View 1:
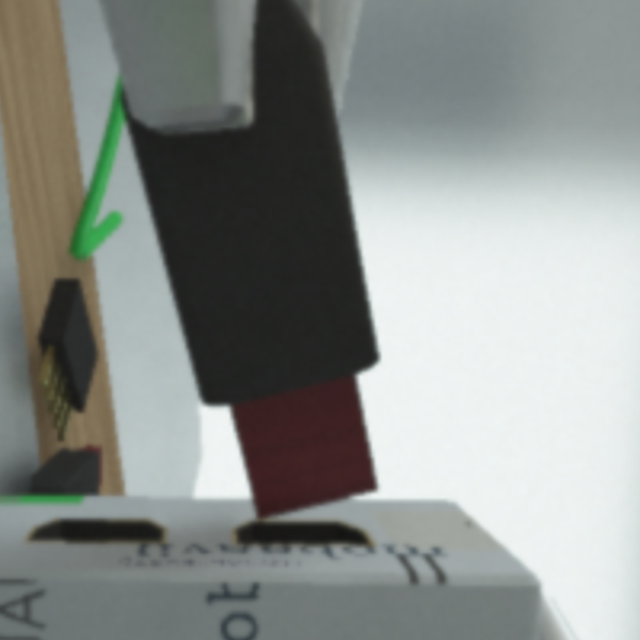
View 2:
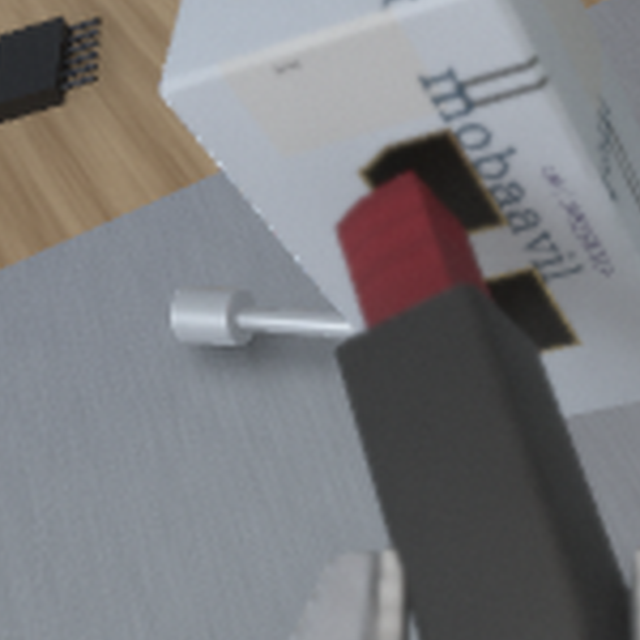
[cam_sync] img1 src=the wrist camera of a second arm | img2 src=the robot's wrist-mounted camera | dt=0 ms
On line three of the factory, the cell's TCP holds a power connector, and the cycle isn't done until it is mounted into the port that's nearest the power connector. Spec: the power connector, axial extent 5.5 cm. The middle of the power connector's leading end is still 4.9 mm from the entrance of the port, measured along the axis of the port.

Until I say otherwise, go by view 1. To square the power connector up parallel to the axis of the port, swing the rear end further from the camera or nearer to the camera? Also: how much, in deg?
16 degrees further
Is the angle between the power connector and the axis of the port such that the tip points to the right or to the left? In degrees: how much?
13 degrees right
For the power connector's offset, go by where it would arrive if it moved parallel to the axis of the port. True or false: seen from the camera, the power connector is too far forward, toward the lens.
False
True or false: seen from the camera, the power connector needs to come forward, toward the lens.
True
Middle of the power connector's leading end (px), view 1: [312, 487]
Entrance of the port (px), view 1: [300, 532]
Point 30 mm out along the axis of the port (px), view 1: [307, 275]
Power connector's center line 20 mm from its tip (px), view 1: [277, 333]
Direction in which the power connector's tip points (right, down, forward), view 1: [0.25, 0.87, 0.42]
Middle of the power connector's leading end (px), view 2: [397, 222]
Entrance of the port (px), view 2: [429, 191]
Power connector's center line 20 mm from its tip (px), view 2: [450, 381]
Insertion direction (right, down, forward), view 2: [0.02, -0.80, 0.60]
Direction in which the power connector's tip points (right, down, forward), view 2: [-0.31, -0.84, 0.45]
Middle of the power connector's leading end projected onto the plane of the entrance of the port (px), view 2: [400, 188]
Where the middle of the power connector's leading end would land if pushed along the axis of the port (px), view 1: [311, 527]
